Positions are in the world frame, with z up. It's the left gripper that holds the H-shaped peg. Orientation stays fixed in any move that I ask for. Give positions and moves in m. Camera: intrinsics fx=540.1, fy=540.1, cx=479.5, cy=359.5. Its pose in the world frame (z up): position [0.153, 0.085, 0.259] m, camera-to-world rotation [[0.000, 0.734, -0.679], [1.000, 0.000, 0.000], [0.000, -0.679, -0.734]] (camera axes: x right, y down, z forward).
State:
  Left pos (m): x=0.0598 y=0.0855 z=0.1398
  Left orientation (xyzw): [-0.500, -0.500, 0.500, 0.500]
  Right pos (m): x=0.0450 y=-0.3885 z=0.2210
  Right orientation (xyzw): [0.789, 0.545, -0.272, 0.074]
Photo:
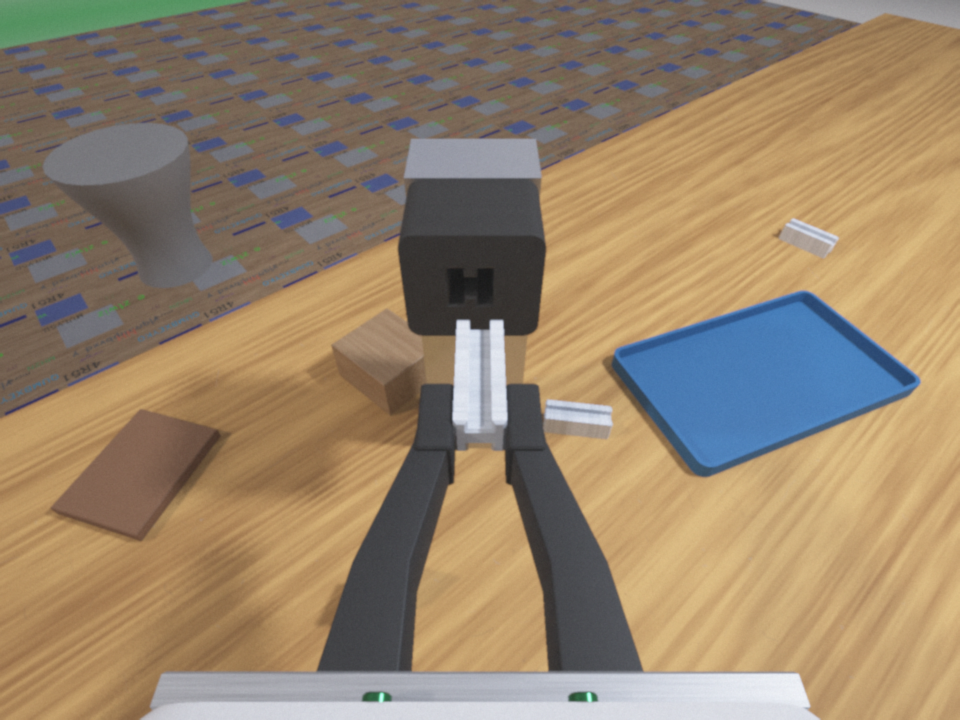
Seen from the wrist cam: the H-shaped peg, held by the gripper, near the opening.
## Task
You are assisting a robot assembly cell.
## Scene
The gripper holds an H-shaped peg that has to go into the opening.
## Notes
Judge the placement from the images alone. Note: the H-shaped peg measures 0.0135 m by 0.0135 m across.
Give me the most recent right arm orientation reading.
[0.789, 0.545, -0.272, 0.074]
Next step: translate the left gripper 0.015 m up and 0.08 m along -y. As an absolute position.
x=0.0598 y=0.0055 z=0.1548
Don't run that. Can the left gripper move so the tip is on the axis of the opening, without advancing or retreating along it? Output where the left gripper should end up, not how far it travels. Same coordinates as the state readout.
x=0.0598 y=0.0825 z=0.1411
